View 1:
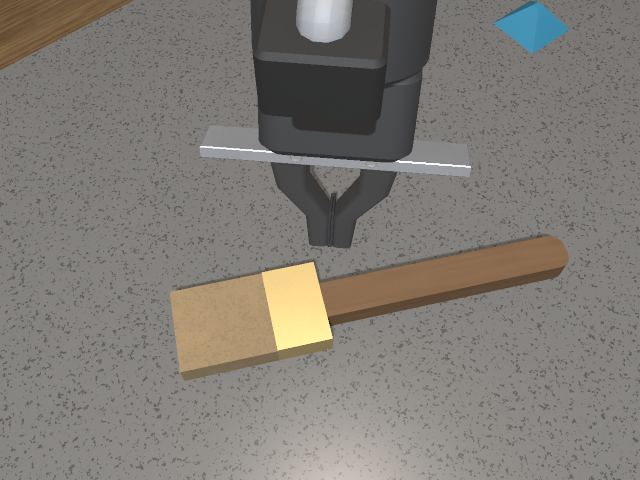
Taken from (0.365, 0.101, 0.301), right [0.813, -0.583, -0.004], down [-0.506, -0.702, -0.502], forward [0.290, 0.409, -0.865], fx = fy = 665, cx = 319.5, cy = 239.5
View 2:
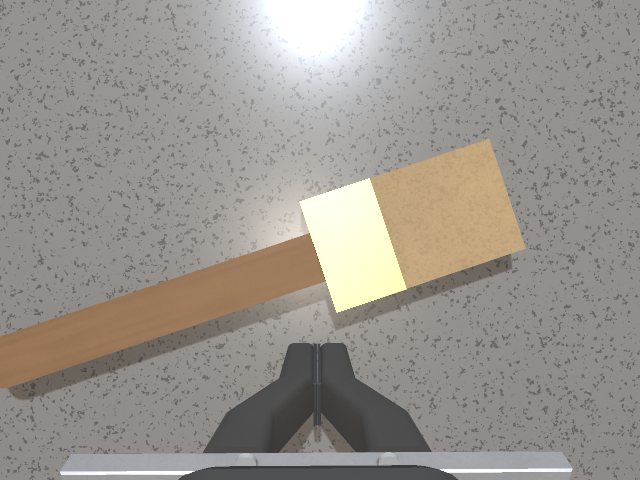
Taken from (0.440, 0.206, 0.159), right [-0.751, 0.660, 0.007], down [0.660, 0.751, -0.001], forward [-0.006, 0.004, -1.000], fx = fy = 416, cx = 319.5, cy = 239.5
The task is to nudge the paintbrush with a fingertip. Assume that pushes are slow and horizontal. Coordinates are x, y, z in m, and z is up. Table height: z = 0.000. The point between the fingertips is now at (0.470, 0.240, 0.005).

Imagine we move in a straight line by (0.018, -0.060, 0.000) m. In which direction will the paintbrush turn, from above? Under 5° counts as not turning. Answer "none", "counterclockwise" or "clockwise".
clockwise

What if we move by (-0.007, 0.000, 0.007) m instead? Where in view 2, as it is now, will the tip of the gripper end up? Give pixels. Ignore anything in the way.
(331, 355)

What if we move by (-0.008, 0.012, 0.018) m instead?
(360, 388)

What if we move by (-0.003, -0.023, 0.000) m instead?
(282, 309)
